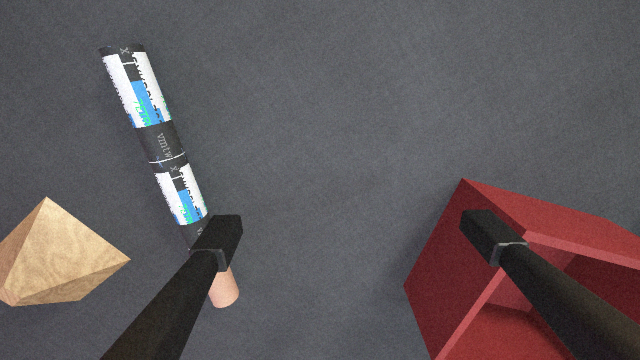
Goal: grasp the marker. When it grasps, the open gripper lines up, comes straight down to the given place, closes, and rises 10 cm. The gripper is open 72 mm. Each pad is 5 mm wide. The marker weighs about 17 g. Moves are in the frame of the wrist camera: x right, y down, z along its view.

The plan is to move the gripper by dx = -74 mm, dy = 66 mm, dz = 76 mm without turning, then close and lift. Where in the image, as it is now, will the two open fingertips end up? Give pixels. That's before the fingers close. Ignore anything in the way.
(156, 312) and (275, 310)

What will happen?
The fingers miss it, and close on air.
